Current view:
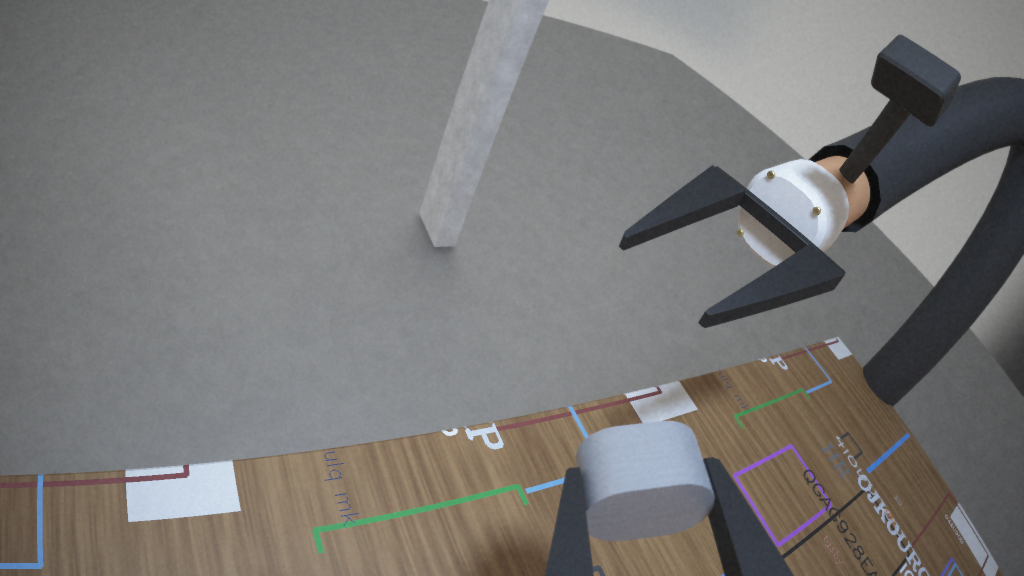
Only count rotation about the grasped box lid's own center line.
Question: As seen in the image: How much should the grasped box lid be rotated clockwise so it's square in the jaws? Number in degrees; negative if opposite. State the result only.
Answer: 6

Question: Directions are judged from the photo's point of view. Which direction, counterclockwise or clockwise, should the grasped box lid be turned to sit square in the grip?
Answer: Clockwise

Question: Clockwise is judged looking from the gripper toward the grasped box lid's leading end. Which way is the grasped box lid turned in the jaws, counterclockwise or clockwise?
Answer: Counterclockwise
